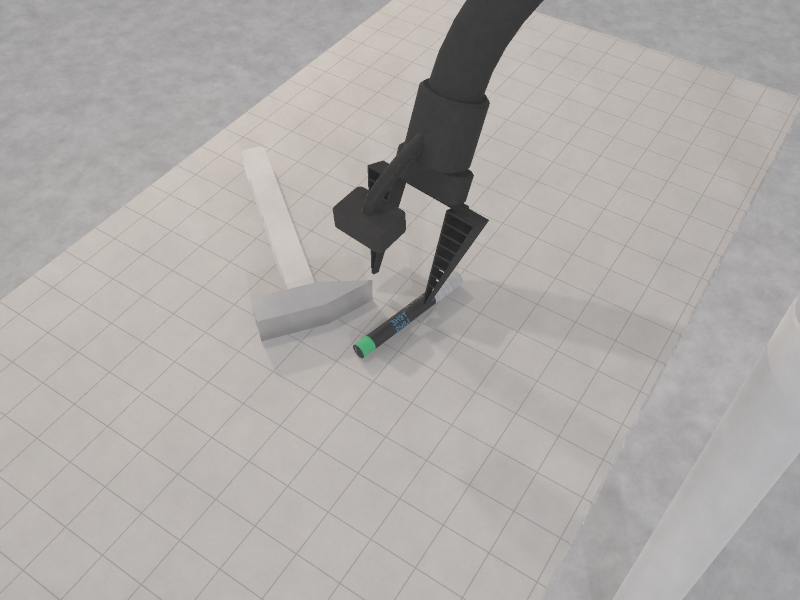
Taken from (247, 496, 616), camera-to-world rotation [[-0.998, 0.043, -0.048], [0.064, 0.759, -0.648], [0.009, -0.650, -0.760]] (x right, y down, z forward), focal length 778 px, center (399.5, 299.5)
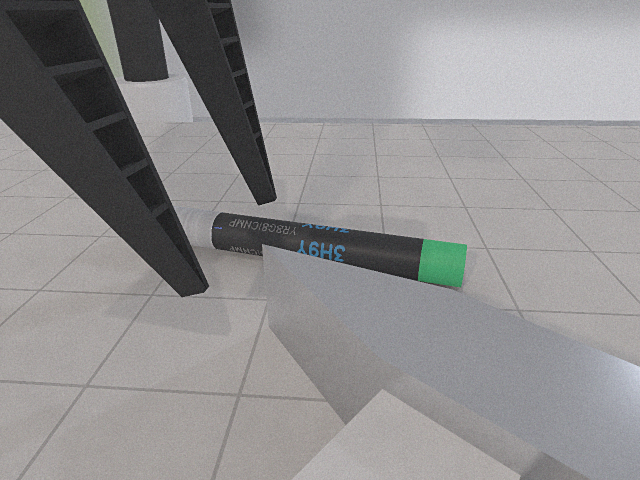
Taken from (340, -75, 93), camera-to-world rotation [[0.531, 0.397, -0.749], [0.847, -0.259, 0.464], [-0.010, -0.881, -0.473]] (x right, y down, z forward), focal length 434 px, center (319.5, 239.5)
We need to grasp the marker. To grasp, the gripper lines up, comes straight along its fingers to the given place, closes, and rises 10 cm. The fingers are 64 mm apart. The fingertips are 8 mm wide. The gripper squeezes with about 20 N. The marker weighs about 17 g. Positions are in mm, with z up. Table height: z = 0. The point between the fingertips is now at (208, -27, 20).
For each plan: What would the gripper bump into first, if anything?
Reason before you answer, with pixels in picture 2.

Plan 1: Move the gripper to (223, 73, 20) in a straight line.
Path of the gripper's tip: (238, 238) to (464, 193)
Height above the table: 20 mm to 20 mm
After 18 mm, a finger hits the hammer at (266, 272).
Answer: The hammer
